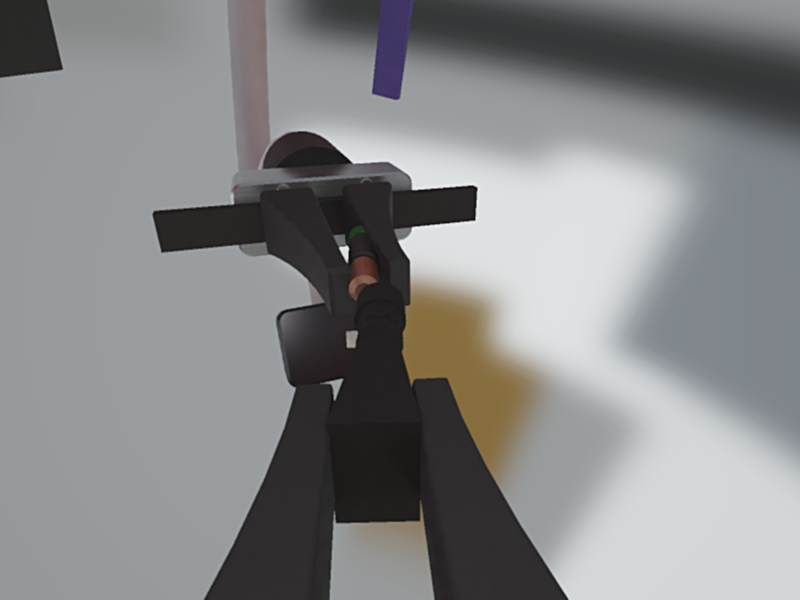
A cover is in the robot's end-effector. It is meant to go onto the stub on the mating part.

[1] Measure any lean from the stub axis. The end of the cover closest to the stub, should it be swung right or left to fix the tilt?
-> It should be swung left.
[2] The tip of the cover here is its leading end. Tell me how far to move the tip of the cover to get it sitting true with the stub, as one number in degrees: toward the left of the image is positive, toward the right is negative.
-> 3°
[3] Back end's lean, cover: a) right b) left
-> b
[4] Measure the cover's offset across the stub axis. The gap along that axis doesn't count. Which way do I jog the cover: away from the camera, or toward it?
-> toward
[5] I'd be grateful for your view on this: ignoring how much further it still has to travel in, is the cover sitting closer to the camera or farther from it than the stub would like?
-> farther
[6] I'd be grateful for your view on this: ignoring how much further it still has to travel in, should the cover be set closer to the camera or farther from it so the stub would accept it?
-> closer
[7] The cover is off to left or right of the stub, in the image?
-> Right
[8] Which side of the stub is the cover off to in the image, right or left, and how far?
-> Right, 4.3 mm
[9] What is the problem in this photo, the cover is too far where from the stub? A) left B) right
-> B
